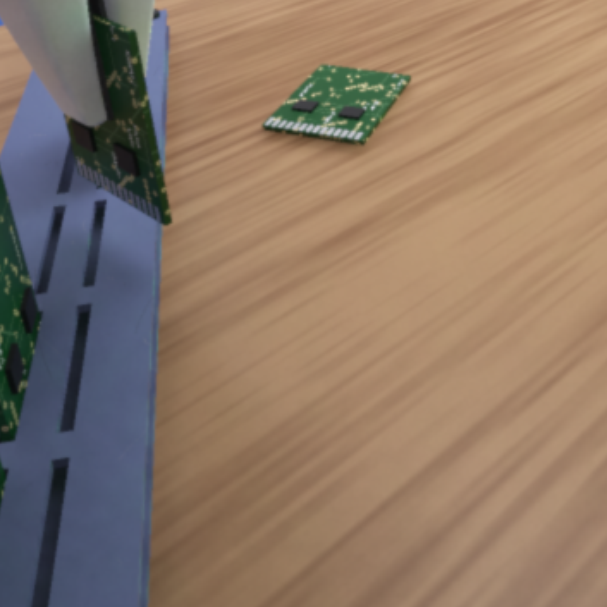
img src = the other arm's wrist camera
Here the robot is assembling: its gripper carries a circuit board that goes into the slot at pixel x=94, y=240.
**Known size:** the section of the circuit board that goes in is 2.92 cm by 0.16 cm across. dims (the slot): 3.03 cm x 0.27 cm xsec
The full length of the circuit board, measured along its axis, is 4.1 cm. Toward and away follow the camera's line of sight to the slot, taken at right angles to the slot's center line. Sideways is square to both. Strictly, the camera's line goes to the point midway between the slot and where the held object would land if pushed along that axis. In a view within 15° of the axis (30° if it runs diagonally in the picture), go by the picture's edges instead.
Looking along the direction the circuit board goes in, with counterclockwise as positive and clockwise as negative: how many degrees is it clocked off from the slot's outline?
39°
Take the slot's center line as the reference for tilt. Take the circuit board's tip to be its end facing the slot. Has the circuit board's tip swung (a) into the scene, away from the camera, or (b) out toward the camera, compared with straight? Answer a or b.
a
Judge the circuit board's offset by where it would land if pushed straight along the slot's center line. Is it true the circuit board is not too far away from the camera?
Yes
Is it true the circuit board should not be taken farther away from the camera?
No
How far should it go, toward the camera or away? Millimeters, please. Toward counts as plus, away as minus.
-3.2 mm
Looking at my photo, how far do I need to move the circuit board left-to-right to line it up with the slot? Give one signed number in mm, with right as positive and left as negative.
-7.2 mm
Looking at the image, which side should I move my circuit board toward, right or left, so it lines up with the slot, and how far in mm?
Left, 7.2 mm
